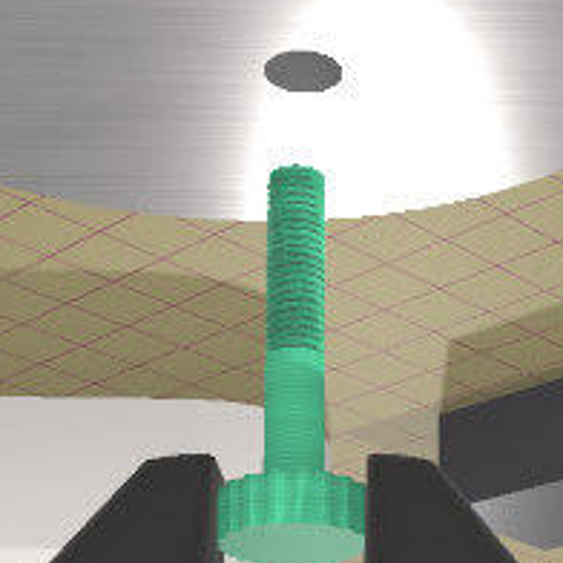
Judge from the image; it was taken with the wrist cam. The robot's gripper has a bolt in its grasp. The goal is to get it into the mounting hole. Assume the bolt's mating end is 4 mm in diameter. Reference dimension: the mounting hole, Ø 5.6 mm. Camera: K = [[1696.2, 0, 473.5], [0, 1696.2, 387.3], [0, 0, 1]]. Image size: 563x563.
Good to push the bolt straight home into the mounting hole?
Yes. It's lined up and straight, so slide it straight in.
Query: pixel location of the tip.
[296, 177]
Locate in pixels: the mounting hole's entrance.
[303, 72]
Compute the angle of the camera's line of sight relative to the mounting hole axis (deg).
58
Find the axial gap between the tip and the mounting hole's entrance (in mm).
8.6
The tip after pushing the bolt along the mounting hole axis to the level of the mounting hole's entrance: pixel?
[300, 68]
